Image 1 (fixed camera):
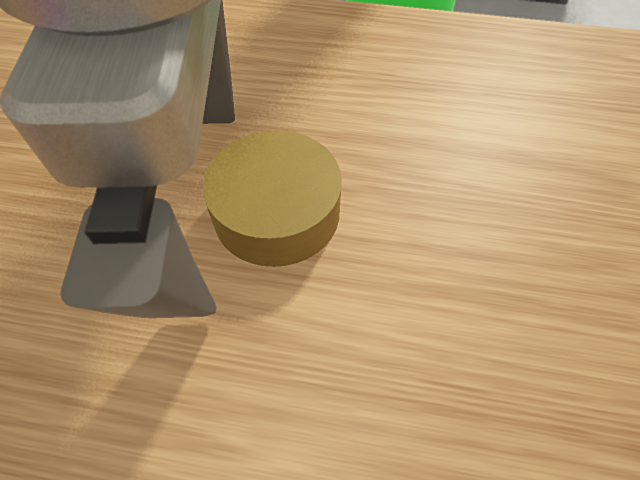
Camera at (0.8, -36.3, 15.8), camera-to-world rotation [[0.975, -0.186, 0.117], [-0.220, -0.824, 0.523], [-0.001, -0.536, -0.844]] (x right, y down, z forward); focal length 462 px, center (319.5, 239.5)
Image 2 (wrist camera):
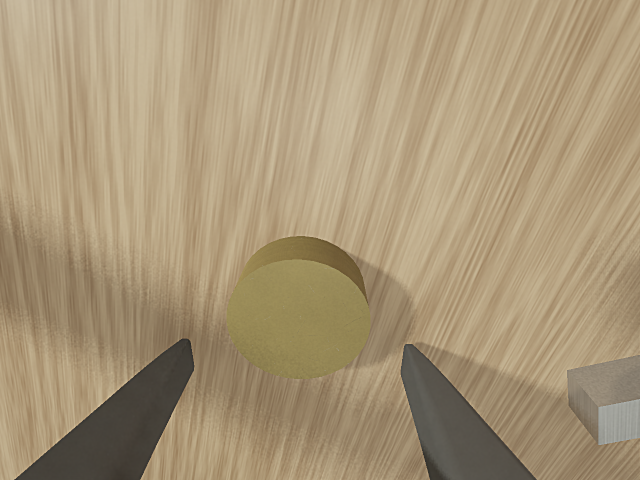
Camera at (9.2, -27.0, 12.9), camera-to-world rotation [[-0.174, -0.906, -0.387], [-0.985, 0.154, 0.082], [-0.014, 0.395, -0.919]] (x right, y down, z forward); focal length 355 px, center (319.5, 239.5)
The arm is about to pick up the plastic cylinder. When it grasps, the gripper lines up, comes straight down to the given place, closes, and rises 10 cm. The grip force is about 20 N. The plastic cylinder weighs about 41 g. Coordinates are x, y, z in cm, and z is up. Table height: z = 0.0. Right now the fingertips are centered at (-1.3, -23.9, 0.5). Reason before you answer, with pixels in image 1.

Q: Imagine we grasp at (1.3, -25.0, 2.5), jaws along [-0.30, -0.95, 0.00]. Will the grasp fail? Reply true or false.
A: Open fingertips: (245, 293) and (281, 96)
Their height above the table: 2.5 cm
Way in: clear.
Between the pads: nothing. They close 0.4 cm short of it.
Answer: true
